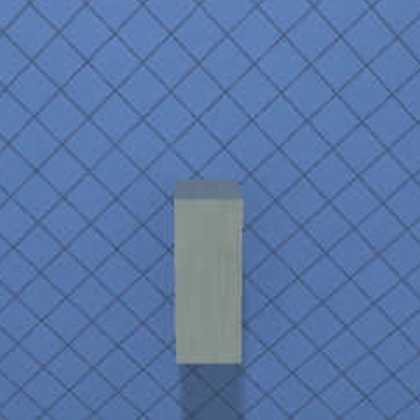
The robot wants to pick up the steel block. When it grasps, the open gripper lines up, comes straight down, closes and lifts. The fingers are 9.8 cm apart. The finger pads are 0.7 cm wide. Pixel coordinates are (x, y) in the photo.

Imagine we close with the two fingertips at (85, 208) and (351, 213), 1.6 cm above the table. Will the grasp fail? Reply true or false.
false
